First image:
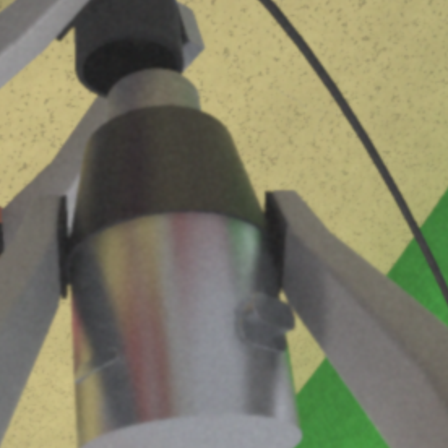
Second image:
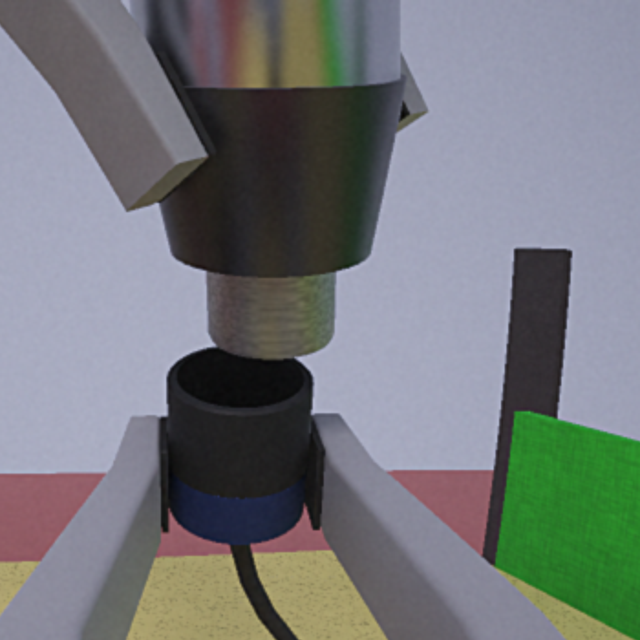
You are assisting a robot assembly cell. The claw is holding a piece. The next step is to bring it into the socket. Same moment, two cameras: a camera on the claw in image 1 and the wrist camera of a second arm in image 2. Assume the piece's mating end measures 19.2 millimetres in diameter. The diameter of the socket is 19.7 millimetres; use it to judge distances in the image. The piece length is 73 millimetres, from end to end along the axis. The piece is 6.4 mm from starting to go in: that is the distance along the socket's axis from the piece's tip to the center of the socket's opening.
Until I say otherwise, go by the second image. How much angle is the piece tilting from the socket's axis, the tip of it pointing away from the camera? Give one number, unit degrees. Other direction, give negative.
-4
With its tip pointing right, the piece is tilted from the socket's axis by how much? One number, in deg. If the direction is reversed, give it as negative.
2
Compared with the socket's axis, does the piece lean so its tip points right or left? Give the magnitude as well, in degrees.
2° right
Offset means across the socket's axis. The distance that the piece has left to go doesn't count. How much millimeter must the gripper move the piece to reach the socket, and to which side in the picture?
4.5 mm to the left
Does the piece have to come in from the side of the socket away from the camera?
Yes
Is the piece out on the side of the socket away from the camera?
Yes
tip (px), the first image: [152, 99]
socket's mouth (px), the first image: [129, 69]
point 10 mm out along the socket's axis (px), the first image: [132, 108]
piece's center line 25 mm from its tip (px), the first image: [164, 200]
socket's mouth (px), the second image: [240, 375]
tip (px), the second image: [271, 335]
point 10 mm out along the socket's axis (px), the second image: [241, 316]
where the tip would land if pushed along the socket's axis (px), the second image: [269, 372]
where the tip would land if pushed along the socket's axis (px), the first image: [150, 75]
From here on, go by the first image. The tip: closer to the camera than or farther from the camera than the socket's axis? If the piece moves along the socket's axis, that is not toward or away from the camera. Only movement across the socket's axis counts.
farther
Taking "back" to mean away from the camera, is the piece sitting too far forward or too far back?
too far back
